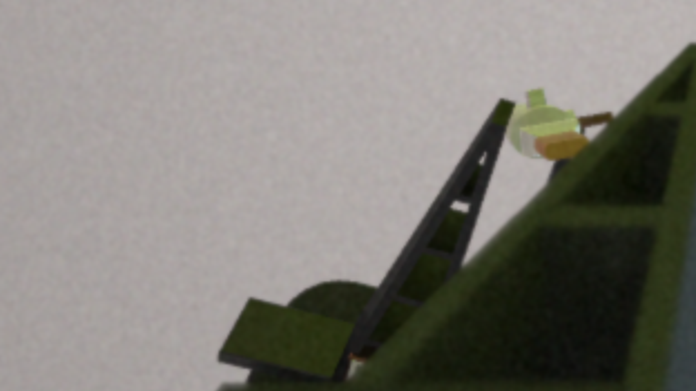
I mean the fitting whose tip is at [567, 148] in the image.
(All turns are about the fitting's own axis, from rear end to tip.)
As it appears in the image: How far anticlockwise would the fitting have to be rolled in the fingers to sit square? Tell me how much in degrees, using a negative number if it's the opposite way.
-26.2

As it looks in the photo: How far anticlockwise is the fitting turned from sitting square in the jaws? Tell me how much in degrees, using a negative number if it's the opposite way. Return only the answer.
+26.2

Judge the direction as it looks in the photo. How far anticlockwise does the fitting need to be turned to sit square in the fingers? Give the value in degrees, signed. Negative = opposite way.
-26.2
